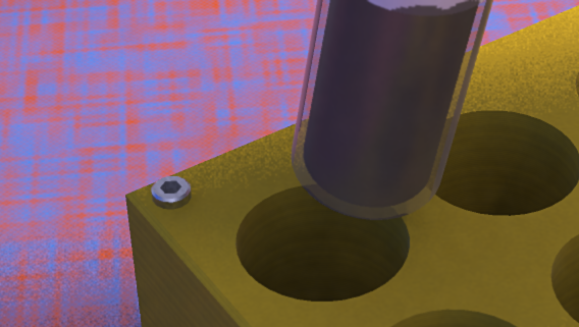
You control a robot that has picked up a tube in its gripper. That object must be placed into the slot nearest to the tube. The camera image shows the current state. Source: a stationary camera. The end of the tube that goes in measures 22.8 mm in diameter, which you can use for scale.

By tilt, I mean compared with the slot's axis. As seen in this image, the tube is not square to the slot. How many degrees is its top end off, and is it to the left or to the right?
8 degrees, to the right
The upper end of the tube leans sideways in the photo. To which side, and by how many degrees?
Right, 8°
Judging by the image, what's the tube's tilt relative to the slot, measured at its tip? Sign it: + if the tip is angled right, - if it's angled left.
-8°
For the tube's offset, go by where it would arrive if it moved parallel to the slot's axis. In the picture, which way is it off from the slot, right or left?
right
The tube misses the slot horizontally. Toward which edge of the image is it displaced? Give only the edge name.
right
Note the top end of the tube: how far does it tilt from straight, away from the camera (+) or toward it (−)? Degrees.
-8°
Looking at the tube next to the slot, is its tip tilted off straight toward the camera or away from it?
Its tip is tilted off away from the camera.
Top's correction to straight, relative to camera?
8° away from the camera.
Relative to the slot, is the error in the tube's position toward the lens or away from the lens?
Away from the lens
